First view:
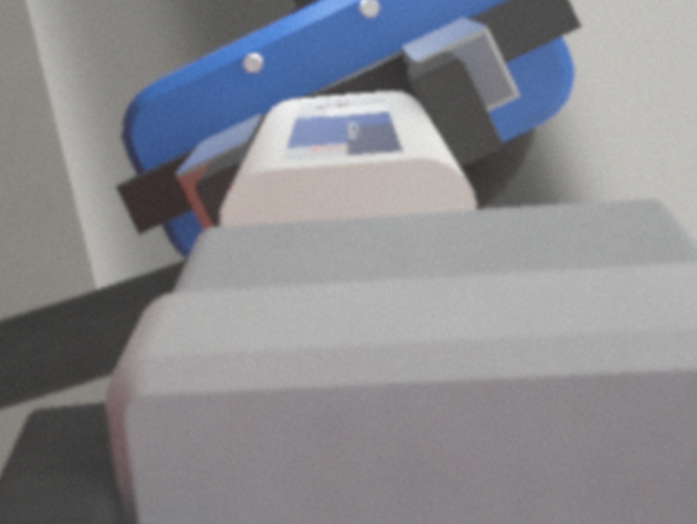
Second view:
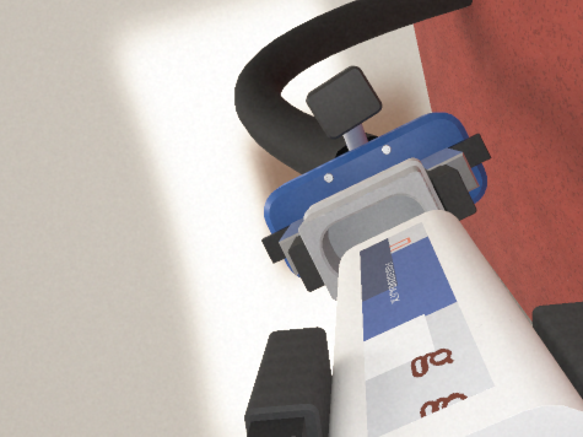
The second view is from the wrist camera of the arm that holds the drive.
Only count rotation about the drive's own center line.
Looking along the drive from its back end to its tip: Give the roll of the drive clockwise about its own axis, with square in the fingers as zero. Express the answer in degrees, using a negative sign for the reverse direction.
-21

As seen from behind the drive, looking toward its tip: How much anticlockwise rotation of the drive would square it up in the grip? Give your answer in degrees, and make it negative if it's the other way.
-21

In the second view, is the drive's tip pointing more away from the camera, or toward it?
away
